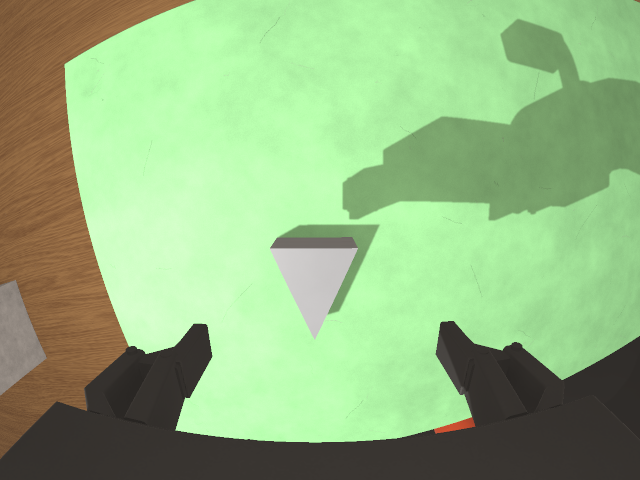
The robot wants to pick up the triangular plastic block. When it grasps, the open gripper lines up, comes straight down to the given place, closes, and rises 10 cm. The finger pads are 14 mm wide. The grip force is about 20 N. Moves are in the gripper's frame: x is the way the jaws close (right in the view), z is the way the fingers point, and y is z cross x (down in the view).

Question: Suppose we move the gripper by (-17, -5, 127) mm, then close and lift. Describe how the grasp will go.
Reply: It's held firmly, and lifts cleanly.
